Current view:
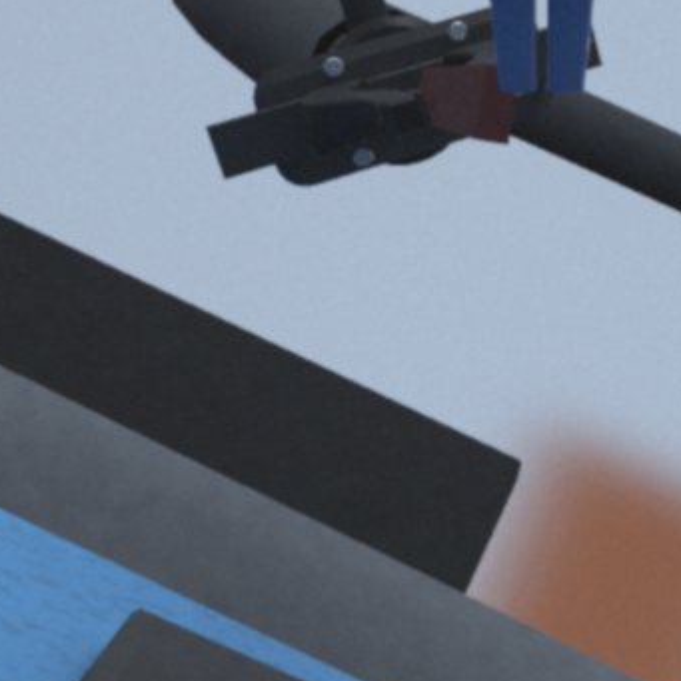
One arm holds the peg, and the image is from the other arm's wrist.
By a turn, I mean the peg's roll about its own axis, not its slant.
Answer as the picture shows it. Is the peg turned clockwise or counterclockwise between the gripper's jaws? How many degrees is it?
Clockwise, 26°

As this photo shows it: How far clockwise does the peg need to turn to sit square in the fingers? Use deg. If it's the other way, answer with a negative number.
-26

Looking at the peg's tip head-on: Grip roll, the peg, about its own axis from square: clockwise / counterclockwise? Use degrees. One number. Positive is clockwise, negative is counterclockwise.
26

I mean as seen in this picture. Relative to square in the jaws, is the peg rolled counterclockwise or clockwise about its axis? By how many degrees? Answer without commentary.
Clockwise, 26°
